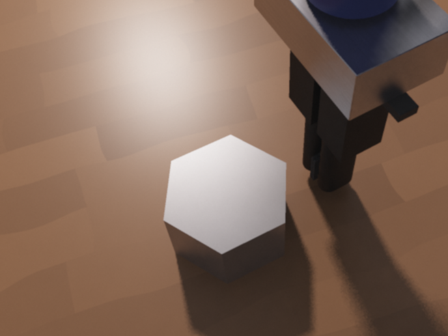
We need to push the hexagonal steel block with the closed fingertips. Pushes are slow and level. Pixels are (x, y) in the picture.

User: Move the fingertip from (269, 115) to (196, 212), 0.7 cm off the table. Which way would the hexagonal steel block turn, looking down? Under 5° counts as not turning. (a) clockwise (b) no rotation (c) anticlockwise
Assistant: c
